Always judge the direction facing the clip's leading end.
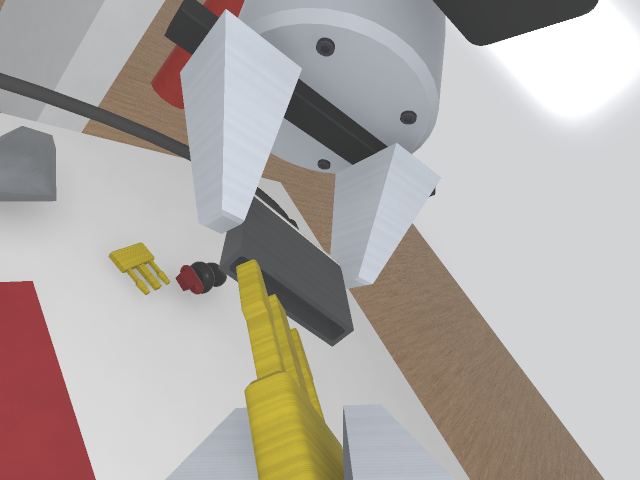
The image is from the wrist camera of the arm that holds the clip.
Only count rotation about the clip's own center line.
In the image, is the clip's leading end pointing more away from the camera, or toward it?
away

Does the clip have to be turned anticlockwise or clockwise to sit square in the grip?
anticlockwise
